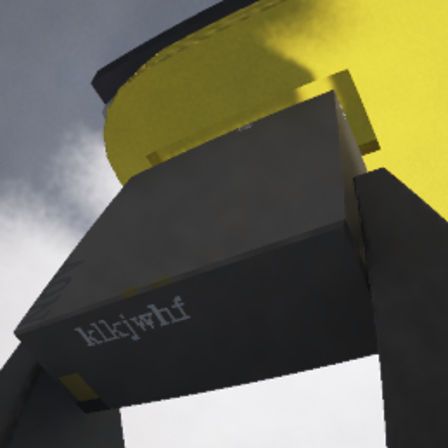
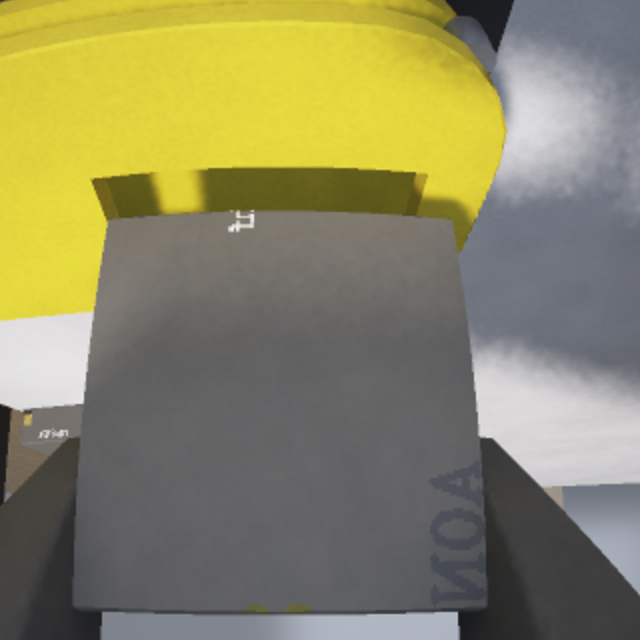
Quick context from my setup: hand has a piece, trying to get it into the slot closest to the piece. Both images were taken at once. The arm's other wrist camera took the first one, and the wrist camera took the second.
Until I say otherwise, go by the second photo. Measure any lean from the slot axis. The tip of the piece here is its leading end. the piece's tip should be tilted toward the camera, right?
no

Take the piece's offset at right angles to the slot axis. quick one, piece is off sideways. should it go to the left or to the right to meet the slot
to the left

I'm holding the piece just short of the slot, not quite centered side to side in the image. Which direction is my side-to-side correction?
Leftward.

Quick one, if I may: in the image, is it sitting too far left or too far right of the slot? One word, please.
right
